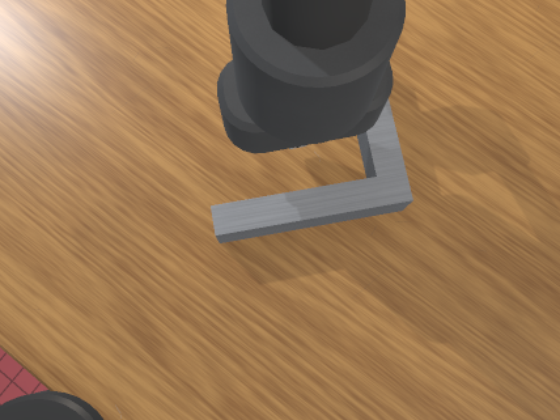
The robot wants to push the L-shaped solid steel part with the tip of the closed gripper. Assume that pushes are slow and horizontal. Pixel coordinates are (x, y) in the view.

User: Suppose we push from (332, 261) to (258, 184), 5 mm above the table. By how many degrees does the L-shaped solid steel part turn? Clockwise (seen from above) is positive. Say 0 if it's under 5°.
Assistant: 28
